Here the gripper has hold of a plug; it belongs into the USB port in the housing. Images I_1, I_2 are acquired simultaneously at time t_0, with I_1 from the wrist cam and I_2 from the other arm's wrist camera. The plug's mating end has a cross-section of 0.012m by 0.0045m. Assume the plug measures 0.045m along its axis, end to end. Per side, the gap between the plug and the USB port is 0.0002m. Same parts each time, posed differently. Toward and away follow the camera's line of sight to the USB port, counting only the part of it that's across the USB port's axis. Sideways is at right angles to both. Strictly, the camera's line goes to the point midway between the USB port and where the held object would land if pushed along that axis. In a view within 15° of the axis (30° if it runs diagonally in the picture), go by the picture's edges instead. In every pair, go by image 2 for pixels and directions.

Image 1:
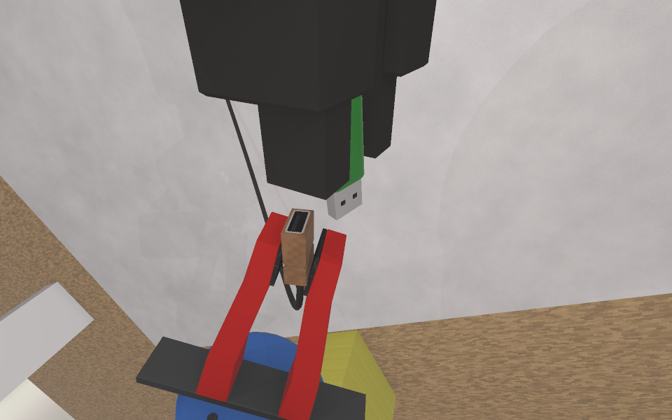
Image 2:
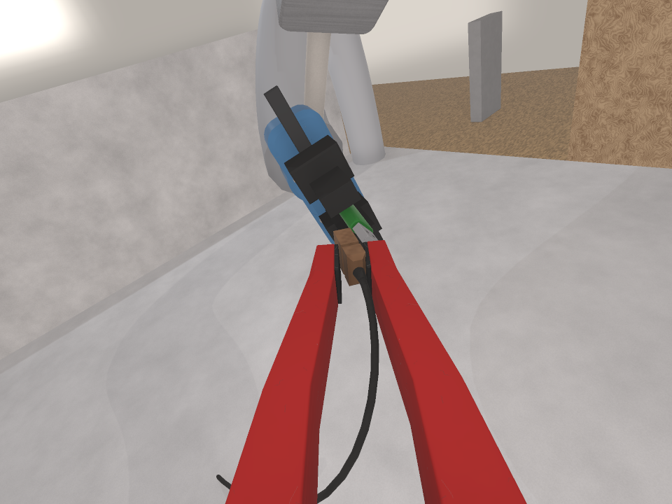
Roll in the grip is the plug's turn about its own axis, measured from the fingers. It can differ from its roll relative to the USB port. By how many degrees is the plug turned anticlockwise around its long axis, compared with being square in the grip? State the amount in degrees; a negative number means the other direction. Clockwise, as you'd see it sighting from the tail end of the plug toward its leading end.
-19.0
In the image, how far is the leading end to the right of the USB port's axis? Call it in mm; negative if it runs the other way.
12
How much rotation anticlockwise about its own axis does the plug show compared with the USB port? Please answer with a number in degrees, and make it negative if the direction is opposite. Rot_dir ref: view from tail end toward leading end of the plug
-41.9
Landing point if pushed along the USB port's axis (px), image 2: (374, 246)
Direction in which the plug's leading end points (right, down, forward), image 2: [0.35, 0.60, -0.72]

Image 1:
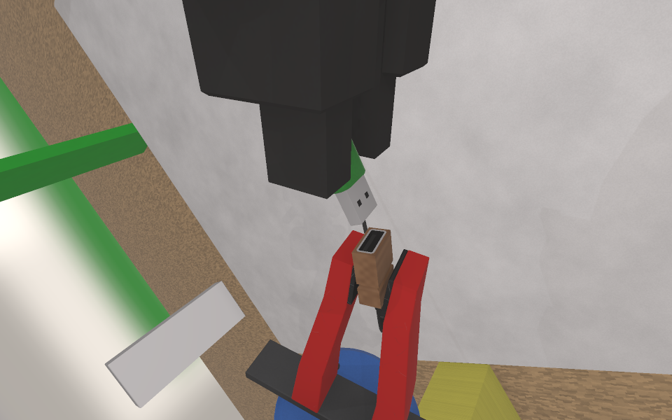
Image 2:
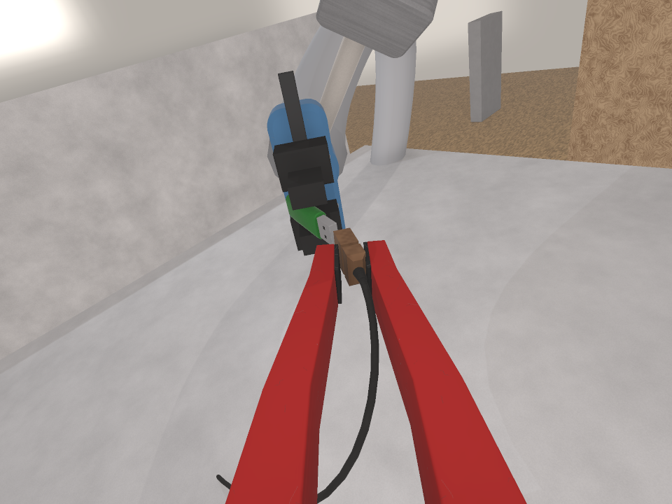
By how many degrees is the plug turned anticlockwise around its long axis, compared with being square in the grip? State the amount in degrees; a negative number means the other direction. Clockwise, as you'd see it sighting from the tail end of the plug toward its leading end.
-0.6
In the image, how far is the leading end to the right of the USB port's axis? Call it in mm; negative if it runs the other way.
-1
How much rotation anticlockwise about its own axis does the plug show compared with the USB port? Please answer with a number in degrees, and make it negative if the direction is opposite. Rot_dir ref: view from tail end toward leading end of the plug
-4.2
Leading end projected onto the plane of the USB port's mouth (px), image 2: (339, 244)
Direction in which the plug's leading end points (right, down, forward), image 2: [0.54, 0.42, -0.73]

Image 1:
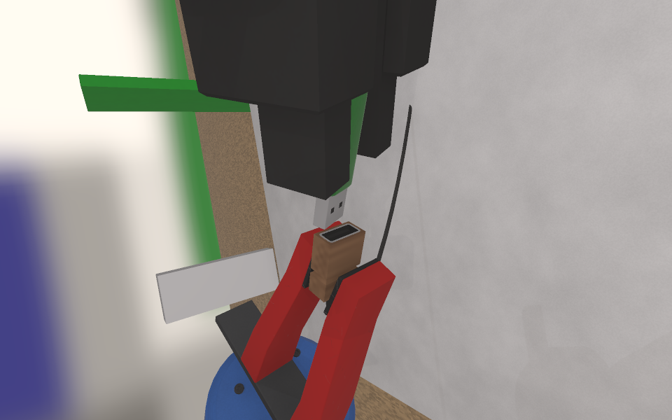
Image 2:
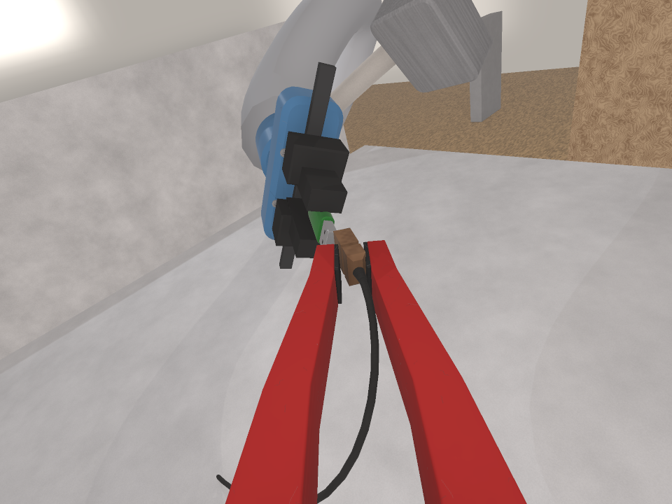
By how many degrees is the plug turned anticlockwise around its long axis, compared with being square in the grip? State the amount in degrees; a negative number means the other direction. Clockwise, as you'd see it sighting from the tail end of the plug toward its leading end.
-0.5
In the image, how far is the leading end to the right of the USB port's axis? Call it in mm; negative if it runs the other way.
-5
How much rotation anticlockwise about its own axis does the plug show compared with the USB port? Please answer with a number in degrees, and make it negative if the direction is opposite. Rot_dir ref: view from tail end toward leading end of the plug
17.5
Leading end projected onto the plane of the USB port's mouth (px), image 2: (331, 245)
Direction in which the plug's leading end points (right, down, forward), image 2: [0.21, 0.51, -0.83]
